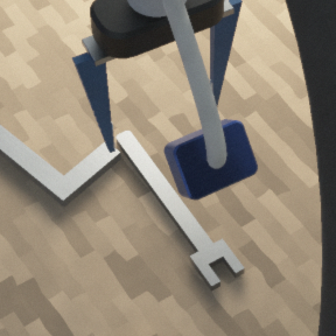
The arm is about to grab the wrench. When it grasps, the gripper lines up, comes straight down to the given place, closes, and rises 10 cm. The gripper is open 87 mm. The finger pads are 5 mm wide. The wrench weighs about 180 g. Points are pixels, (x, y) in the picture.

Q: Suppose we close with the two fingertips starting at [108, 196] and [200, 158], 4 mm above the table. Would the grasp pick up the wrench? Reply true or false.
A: true
